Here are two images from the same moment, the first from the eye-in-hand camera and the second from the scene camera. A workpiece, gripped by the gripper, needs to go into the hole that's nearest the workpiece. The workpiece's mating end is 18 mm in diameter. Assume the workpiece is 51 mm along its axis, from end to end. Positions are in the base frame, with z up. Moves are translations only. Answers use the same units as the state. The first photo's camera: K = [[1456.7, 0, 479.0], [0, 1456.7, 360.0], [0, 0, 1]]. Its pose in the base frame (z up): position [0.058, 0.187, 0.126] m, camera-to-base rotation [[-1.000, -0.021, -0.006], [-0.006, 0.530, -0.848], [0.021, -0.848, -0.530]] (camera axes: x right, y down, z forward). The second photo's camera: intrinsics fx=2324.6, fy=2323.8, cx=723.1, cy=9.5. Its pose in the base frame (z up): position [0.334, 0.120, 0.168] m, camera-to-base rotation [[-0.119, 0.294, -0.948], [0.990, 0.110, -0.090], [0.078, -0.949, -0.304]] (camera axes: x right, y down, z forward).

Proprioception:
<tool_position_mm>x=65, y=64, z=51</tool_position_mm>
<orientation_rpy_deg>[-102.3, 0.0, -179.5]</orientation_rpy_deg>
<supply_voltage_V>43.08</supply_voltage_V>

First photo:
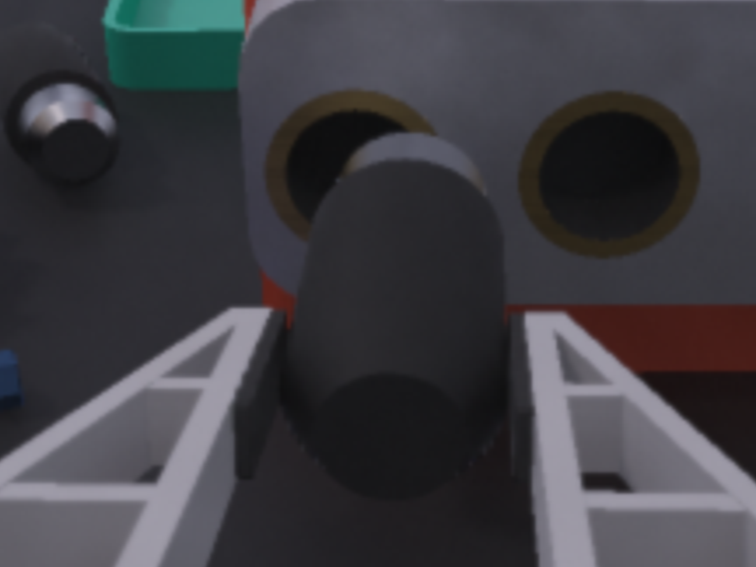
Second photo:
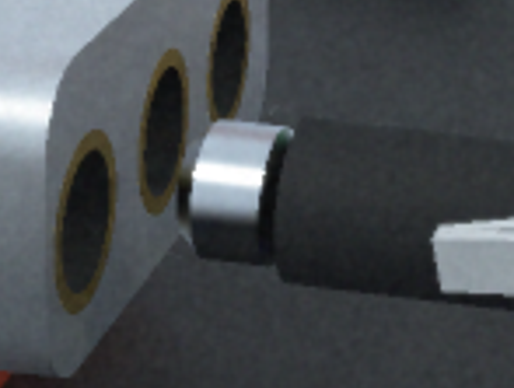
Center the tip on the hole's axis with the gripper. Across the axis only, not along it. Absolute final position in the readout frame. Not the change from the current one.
x=72, y=64, z=48
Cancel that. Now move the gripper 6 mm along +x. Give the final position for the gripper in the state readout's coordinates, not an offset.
x=71, y=64, z=51
